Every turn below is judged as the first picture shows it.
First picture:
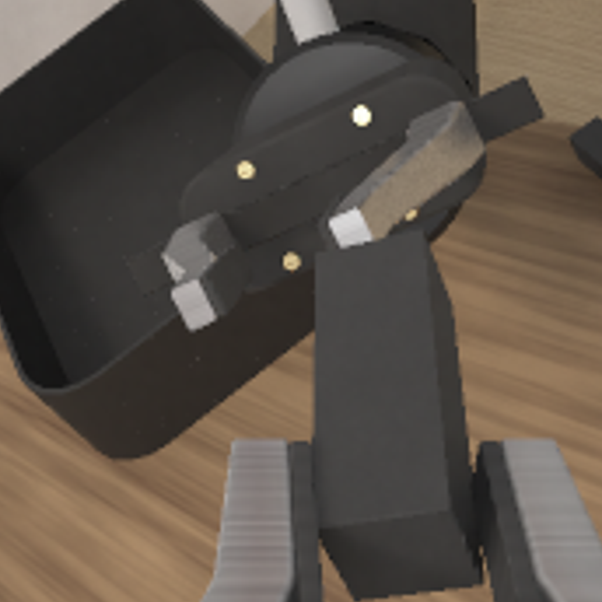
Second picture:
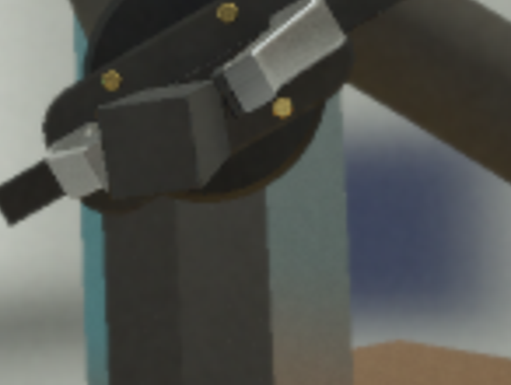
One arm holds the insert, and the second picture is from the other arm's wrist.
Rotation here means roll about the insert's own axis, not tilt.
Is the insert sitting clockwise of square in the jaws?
no

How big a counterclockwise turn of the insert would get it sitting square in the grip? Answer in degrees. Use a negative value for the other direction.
-21
